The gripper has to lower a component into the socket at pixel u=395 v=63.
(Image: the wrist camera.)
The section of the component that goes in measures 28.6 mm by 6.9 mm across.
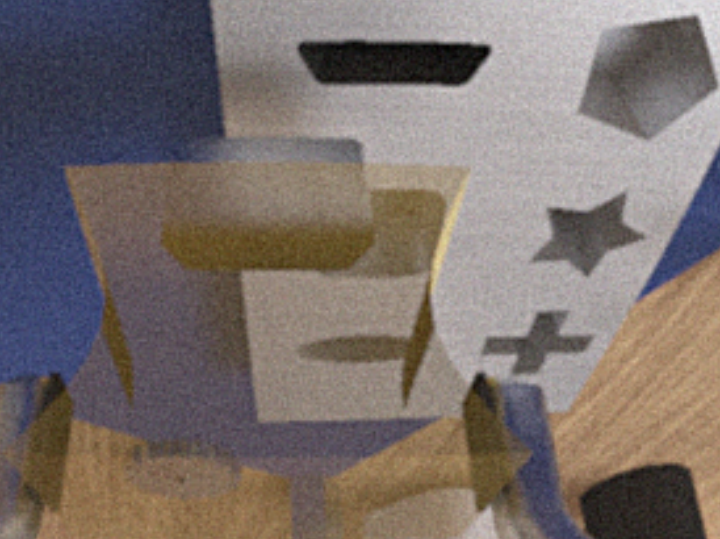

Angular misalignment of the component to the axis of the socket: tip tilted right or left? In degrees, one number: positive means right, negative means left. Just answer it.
0

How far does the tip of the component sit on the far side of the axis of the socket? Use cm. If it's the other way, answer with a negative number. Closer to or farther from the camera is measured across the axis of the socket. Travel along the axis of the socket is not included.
+0.82

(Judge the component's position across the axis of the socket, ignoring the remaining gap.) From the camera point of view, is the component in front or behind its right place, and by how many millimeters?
Behind, 8.2 mm

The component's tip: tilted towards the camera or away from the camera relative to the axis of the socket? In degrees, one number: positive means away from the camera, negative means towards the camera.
-2
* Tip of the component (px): [267, 152]
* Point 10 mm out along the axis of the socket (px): [404, 101]
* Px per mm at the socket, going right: 6.4
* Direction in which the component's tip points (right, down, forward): [0.00, -0.85, 0.52]
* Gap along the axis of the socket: 0.91 cm
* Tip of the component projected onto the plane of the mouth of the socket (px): [267, 116]
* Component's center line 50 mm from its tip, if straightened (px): [267, 452]
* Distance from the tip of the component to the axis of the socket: 2.26 cm
